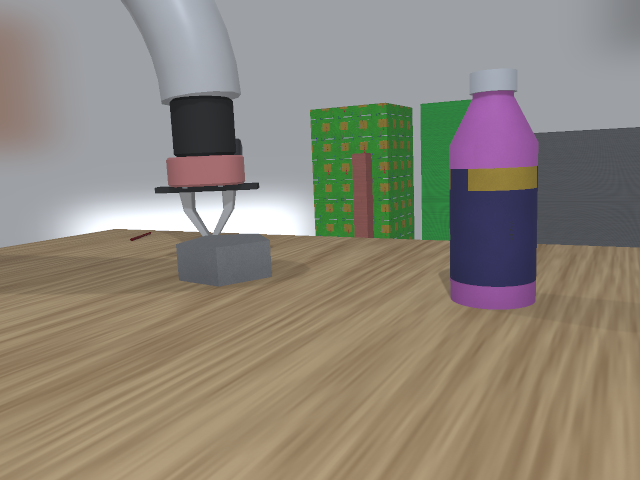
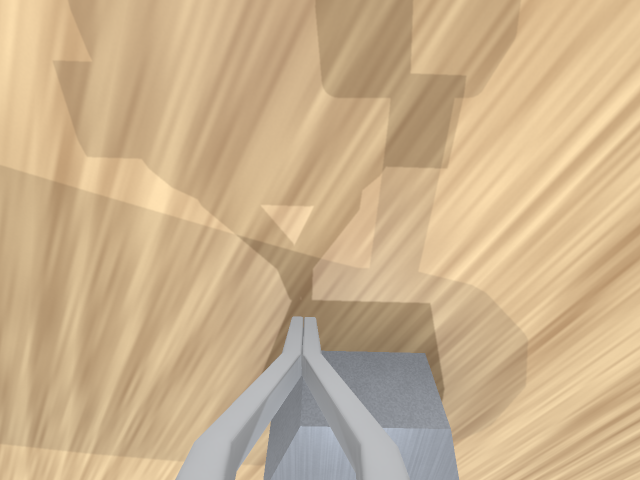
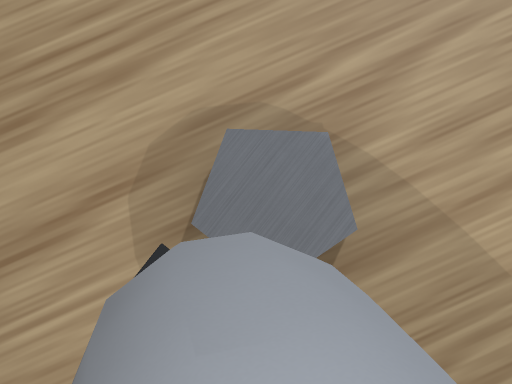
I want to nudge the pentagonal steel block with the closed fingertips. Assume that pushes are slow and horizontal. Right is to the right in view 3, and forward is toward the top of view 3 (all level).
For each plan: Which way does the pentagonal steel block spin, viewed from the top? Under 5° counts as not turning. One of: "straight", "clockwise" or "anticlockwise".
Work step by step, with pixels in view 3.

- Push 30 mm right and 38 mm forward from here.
Center of mass: (274, 202)
Path: (243, 322) to (301, 247)
Looking along the push, its line passes 25 mm right of the center of mass.
Pushing on the right turns it counterclockwise.
Answer: anticlockwise
